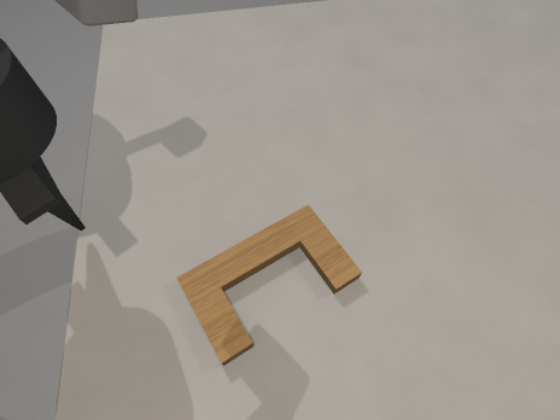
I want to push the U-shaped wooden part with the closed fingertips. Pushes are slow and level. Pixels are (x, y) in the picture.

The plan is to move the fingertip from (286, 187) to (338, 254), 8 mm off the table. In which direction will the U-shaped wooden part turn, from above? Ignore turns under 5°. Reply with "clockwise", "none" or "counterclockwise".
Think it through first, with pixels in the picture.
In the picture, it goes mostly down.
The center of mass is at (264, 269).
The push's line passes right of the center of mass.
Pushing down, right of the center of mass, turns it clockwise.
Answer: clockwise
